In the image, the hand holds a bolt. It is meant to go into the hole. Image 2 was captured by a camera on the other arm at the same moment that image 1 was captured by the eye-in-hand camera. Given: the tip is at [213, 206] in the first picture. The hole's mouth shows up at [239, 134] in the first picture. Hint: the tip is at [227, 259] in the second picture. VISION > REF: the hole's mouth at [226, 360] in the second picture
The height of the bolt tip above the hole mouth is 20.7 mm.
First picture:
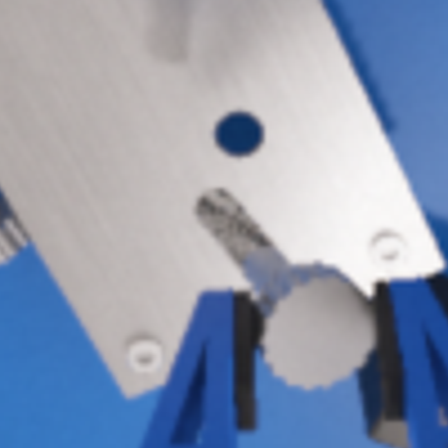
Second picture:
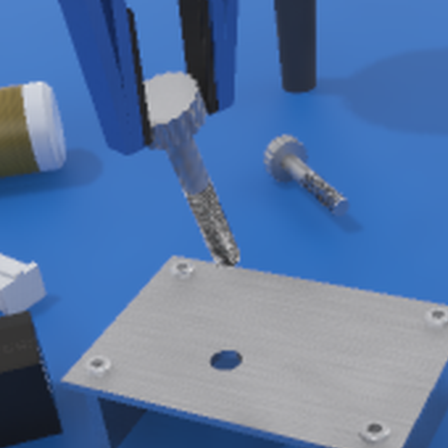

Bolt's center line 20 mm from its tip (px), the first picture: [271, 274]
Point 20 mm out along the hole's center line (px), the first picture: [243, 202]
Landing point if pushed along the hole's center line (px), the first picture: [212, 136]
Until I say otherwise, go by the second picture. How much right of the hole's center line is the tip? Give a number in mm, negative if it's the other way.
2.7
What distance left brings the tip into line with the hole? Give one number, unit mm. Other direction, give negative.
2.7
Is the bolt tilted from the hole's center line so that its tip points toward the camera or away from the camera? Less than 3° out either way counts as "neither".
Away
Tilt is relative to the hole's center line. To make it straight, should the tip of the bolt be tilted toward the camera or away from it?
The tip should be tilted 12° toward the camera.
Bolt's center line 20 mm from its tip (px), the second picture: [192, 174]
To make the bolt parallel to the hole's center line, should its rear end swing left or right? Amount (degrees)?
12° right
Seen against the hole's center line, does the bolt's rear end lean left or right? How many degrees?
12° left
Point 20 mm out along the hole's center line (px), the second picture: [214, 271]
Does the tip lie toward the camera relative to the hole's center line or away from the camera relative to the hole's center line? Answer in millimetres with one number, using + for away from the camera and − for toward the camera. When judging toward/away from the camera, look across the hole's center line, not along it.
2.1
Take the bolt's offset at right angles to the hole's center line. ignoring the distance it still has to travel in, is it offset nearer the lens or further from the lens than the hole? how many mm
further from the lens, 2.1 mm
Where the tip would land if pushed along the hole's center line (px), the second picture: [239, 352]
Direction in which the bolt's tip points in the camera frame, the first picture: [-0.35, -0.41, 0.84]
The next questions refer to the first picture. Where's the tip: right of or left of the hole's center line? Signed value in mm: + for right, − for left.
-3.4
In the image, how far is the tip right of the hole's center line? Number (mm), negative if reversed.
-3.4
